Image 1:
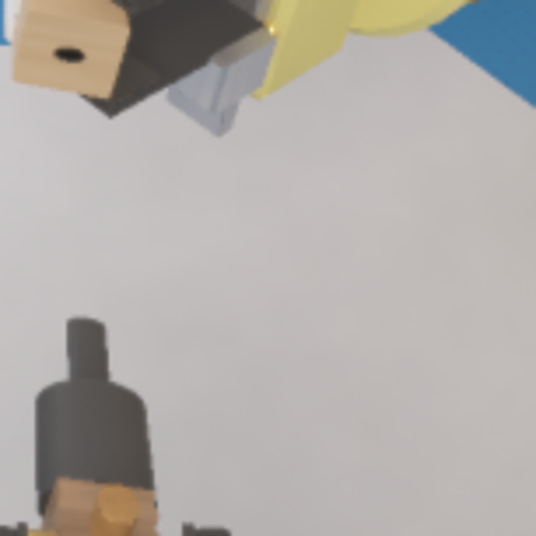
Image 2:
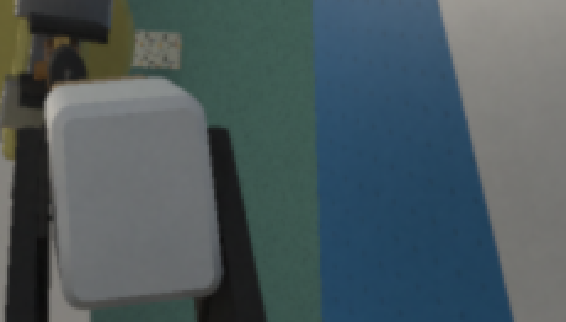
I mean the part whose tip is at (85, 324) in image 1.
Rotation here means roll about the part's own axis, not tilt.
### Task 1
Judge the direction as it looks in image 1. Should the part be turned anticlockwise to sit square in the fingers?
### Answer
yes

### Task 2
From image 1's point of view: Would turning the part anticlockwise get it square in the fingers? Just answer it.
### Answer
yes
